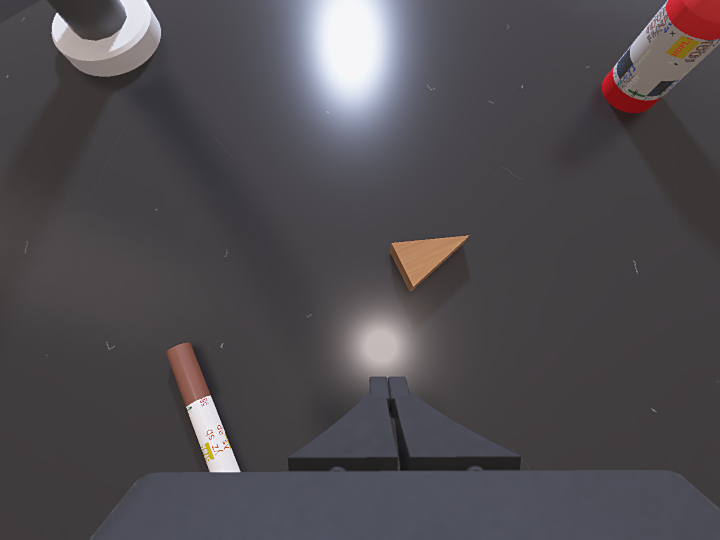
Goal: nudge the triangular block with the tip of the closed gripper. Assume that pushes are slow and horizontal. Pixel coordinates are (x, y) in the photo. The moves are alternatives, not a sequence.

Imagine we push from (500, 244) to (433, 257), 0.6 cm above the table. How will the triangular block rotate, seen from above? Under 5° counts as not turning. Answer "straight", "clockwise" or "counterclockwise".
counterclockwise

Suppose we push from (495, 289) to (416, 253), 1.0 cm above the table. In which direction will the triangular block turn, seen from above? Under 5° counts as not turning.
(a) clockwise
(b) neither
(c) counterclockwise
c

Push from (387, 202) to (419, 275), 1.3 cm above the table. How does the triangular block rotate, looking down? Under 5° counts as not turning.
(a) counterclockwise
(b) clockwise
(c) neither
a

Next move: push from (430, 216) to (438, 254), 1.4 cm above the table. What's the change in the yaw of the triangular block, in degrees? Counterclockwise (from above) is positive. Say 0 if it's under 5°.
-21

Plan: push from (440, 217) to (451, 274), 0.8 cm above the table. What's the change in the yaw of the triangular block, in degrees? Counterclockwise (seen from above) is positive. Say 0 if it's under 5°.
-66

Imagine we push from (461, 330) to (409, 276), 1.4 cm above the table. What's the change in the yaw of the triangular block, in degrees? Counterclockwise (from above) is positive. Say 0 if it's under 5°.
-26

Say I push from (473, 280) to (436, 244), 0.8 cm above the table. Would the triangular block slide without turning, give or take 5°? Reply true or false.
false
